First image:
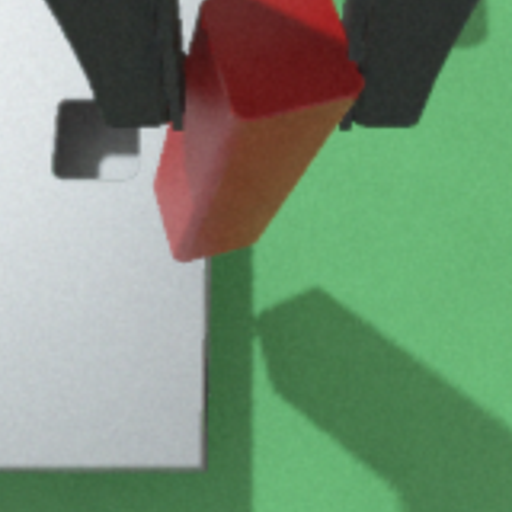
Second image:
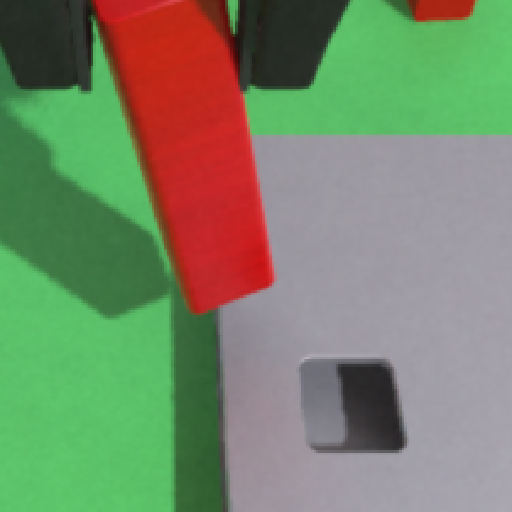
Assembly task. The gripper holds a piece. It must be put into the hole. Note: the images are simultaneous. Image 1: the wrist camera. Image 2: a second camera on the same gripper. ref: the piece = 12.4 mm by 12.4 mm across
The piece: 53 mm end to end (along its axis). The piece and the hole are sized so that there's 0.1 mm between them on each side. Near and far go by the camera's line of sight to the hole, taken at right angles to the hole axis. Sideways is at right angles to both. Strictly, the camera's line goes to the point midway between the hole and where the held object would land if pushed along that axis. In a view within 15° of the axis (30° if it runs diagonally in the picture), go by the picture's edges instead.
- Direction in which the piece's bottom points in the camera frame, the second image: [0.17, 0.71, 0.68]
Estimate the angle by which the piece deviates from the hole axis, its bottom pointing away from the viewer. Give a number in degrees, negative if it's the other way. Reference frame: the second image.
3.2
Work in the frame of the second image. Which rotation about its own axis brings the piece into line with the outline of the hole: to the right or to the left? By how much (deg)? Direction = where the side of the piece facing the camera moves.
Left, 17.5°
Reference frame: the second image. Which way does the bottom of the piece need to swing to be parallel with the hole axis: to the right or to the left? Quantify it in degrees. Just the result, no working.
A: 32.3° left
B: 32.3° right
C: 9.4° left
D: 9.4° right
C
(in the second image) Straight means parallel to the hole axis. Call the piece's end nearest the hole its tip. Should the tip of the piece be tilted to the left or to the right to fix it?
The tip should be tilted to the left.
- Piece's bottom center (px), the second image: (219, 263)
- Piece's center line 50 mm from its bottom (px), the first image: (274, 59)
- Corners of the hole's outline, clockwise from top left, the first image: (58, 98), (141, 98), (137, 178), (51, 178)
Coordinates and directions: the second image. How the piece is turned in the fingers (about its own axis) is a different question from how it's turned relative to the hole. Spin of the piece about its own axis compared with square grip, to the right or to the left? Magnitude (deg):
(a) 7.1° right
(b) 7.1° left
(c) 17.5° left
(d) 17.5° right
d
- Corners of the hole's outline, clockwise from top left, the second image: (298, 357), (390, 357), (407, 451), (308, 451)
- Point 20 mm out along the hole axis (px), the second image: (373, 323)
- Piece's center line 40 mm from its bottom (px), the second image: (169, 58)
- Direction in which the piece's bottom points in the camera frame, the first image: [-0.17, 0.41, 0.90]
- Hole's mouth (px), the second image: (351, 402)
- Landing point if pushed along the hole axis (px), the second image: (216, 306)
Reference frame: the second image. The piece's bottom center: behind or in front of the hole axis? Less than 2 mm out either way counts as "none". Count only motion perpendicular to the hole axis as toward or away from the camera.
Behind
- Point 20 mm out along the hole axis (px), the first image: (74, 88)
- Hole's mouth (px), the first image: (97, 137)
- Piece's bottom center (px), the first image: (206, 210)
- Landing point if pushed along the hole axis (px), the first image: (210, 230)
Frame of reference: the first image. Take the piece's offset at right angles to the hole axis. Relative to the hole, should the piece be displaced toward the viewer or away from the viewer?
Away from the viewer
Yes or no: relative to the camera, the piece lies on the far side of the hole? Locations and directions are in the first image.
No
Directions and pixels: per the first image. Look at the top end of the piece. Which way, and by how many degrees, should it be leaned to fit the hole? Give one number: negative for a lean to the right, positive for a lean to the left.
+9.6°
